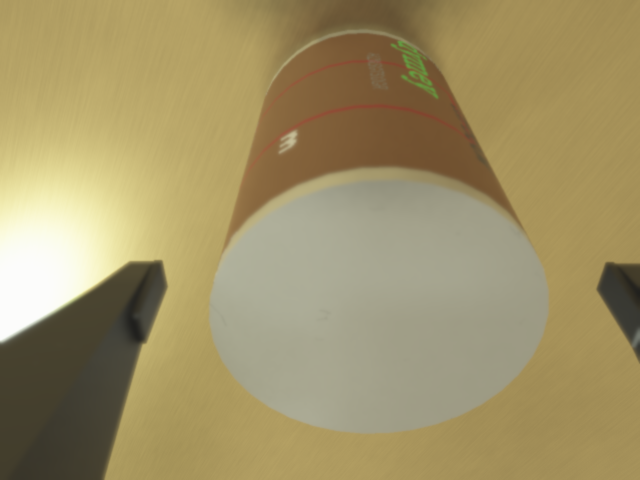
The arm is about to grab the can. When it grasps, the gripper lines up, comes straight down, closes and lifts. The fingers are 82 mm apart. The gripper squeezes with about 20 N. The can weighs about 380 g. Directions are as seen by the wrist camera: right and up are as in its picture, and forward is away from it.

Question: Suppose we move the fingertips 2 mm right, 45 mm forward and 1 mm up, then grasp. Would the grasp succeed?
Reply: Yes
